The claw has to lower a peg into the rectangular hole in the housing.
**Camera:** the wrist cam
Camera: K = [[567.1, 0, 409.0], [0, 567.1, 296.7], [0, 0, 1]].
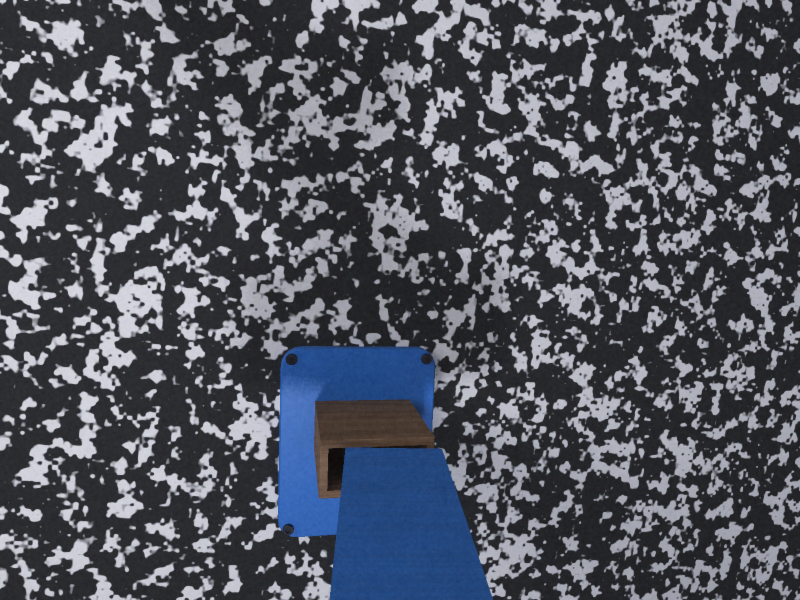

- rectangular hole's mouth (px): (377, 467)
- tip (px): (393, 467)
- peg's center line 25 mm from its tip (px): (396, 493)
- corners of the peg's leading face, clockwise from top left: (345, 447), (442, 448), (440, 486), (344, 485)
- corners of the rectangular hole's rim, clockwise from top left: (328, 448), (427, 444), (425, 486), (327, 491)
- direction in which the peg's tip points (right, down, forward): [-0.07, -0.12, 0.99]
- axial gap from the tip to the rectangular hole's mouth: 4.8 mm
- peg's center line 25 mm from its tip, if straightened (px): (404, 493)
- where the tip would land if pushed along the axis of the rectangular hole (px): (391, 462)

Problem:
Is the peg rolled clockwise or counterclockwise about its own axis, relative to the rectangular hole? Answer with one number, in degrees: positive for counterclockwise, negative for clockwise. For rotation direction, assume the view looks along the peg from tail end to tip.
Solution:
0.0

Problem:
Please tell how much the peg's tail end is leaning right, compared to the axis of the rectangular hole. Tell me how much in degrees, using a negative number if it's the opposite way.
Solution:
-6.9

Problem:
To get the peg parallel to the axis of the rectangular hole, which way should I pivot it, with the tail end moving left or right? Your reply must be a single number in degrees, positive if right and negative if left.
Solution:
6.9

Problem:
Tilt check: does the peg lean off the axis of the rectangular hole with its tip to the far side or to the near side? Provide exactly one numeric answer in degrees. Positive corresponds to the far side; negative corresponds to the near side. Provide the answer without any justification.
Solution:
2.8

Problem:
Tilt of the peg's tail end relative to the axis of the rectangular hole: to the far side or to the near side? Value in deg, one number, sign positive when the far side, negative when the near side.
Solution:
-2.8

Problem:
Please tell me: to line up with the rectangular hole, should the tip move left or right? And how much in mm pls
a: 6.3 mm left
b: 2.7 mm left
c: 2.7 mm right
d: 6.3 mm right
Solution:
a

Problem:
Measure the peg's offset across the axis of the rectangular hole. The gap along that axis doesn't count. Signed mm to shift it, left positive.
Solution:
6.3 mm
